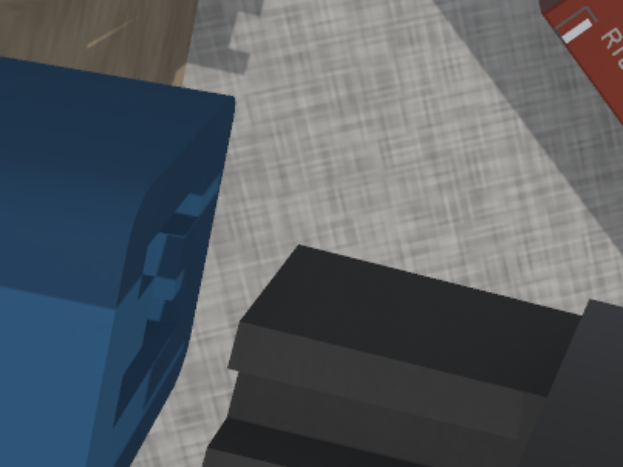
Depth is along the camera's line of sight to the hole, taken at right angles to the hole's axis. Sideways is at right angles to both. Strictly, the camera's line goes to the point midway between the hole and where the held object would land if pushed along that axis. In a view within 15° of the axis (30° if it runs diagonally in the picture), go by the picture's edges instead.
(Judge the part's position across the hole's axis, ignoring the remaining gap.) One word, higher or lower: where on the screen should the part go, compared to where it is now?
higher
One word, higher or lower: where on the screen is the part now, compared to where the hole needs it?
lower
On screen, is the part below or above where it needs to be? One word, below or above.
below
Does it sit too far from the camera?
Yes.
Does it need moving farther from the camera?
No.
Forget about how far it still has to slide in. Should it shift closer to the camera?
Yes
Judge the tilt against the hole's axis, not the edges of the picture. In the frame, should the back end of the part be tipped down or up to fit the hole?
up
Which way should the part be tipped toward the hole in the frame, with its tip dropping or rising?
dropping
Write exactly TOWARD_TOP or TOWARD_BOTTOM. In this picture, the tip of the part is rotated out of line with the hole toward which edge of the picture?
TOWARD_TOP
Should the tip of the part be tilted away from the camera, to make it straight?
No
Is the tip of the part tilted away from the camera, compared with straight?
Yes
